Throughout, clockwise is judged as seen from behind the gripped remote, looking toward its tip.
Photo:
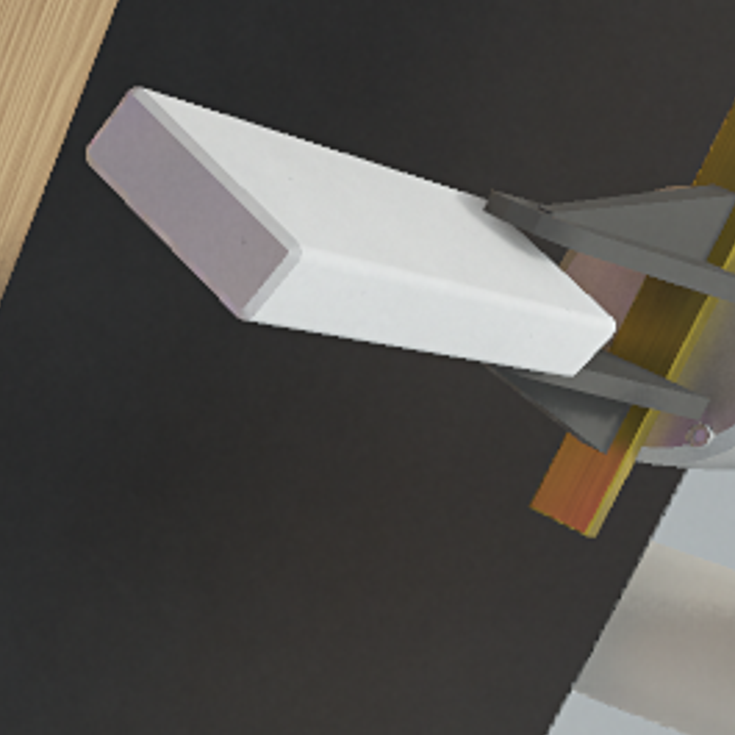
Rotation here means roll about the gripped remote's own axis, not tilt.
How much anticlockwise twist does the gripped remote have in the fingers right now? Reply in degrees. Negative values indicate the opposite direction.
+17
